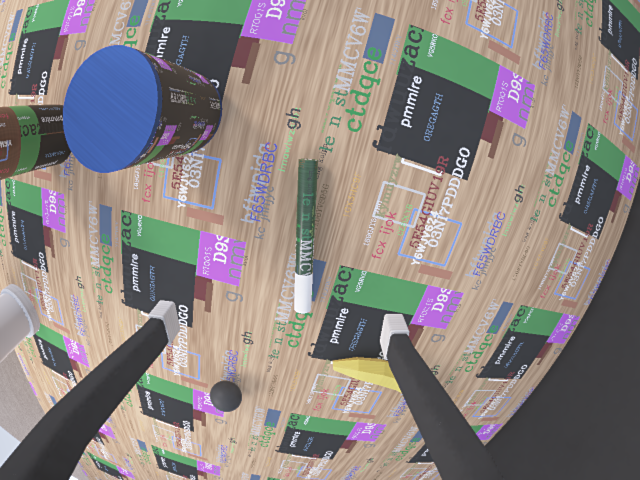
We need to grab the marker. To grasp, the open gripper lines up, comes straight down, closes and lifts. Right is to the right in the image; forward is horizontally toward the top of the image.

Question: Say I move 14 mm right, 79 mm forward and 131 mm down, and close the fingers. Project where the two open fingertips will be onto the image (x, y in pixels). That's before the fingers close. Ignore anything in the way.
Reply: [247, 143] and [374, 148]

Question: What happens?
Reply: The fingers miss it, and close on air.
